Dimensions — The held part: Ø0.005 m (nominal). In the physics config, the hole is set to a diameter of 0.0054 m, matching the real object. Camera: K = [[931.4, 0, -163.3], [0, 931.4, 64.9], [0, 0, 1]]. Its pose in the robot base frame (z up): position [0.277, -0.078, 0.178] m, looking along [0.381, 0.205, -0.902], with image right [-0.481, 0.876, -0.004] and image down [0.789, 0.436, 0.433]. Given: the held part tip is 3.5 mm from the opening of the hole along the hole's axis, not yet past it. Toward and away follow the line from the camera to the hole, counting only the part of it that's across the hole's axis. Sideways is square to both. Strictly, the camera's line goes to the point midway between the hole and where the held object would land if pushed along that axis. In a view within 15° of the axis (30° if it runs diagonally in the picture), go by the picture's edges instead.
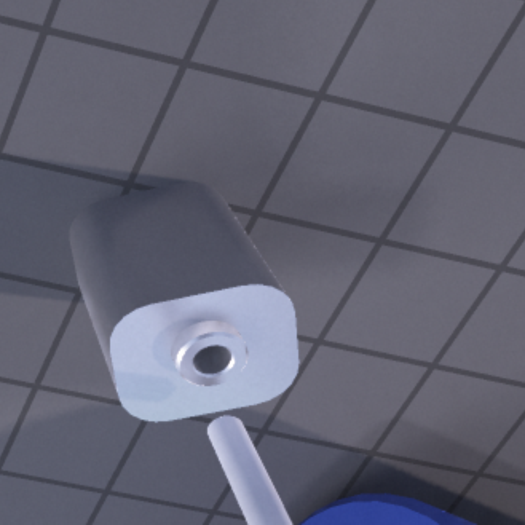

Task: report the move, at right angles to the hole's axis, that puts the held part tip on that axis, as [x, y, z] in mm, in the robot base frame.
[-7.1, -6.2, 0.0]

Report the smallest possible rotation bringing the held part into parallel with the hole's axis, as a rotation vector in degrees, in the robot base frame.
[-2, 1, 0]

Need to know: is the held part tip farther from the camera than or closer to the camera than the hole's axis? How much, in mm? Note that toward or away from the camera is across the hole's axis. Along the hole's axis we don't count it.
9.0 mm farther

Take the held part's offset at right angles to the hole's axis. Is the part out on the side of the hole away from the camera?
Yes

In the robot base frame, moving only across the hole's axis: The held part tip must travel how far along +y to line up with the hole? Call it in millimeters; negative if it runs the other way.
-6.2

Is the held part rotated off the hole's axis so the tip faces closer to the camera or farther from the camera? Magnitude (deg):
2 degrees farther

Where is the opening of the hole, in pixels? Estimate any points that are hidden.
(213, 361)

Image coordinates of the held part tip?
(224, 427)

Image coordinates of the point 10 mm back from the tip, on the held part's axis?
(251, 484)

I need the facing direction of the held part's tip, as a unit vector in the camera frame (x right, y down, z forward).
[0.02, -0.41, 0.91]

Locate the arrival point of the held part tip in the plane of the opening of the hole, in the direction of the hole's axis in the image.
(215, 409)

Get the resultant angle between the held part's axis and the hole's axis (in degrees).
2
